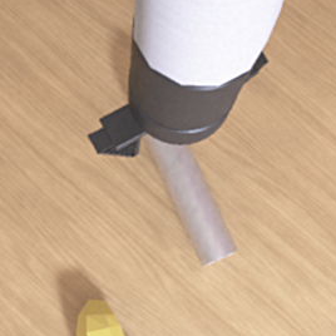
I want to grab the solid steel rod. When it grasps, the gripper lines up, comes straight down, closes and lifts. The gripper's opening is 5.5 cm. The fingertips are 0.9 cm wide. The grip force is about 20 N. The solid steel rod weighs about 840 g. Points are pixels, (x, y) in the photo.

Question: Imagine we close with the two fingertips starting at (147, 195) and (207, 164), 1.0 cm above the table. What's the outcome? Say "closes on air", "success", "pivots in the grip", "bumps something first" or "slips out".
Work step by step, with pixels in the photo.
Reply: Way in: clear.
The fingers overlap it by 2.1 cm from their tips.
Width at the pads: 3.1 cm
Once gripped, the pads press on it head-on.
Weight: about 840 g
Center of mass: (182, 176), 0.1 cm horizontally from the middle of where it's gripped
The pads can hold that.
Answer: success
